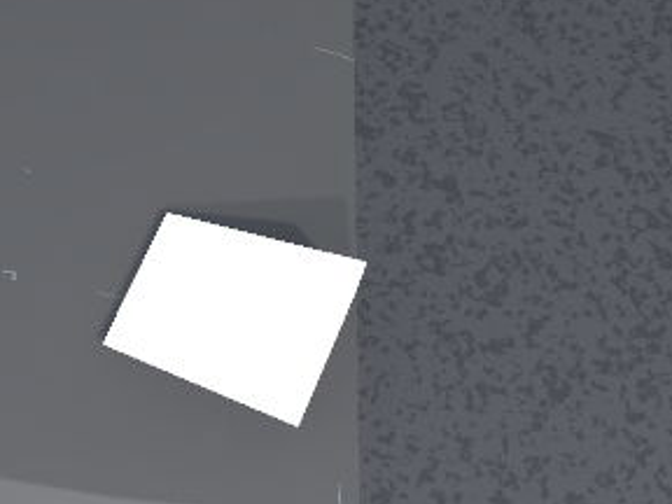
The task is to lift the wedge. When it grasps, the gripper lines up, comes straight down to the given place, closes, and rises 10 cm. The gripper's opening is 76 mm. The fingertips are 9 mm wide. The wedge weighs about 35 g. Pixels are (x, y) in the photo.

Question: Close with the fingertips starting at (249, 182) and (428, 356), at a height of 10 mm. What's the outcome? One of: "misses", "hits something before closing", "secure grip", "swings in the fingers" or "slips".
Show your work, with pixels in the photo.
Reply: Way in: clear.
The fingers overlap it by 13 mm from their tips.
They meet a corner or a slope.
That's too steep for friction to hold.
Answer: slips
